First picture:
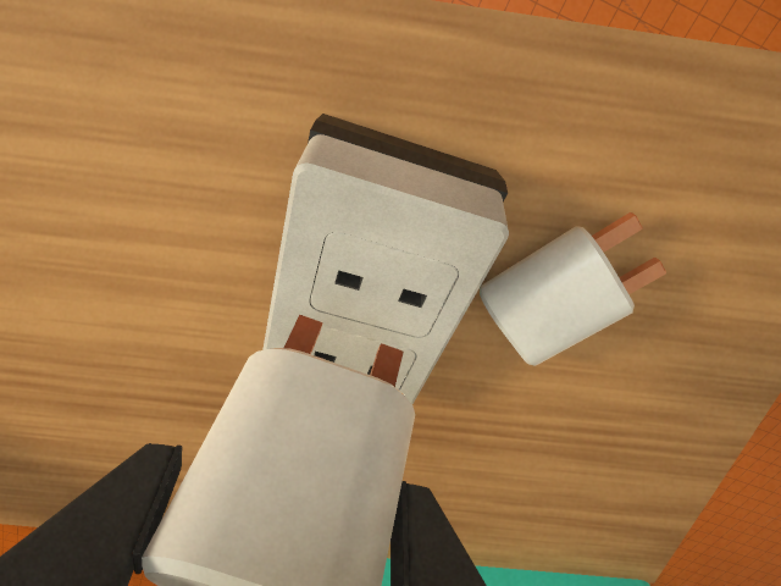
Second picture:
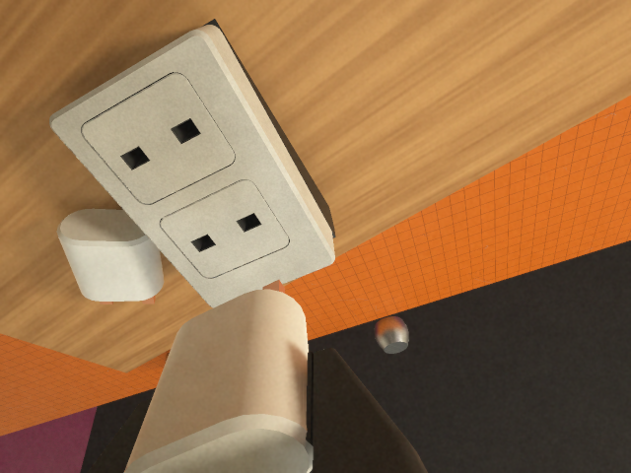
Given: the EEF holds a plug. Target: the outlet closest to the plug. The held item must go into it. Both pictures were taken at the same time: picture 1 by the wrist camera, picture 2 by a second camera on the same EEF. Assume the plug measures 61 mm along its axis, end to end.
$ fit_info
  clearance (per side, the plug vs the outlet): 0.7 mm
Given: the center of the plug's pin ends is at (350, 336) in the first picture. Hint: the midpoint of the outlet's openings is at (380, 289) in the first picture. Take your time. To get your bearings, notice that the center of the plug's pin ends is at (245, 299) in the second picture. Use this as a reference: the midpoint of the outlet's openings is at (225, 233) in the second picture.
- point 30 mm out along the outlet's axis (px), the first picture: (370, 358)
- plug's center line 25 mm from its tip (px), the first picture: (320, 420)
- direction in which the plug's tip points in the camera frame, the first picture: [0.21, -0.69, 0.69]
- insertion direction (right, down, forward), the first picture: [0.08, -0.65, 0.75]
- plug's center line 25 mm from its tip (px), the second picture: (238, 351)
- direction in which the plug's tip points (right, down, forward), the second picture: [-0.08, -0.43, 0.90]
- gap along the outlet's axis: 33.3 mm
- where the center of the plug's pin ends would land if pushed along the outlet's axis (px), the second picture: (255, 244)
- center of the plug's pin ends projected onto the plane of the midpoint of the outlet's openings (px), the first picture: (366, 259)
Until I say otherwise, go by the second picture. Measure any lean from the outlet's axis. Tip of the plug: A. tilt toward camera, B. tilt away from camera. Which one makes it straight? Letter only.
A
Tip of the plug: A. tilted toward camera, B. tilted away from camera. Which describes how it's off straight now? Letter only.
B
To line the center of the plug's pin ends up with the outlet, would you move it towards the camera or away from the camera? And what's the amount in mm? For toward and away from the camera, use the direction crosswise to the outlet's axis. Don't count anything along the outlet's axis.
2.4 mm towards
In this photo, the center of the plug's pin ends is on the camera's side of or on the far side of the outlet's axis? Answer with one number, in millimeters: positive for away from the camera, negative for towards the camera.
2.4
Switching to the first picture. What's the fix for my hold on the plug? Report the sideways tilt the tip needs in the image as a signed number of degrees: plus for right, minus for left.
-7°
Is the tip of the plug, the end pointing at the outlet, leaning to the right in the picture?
Yes
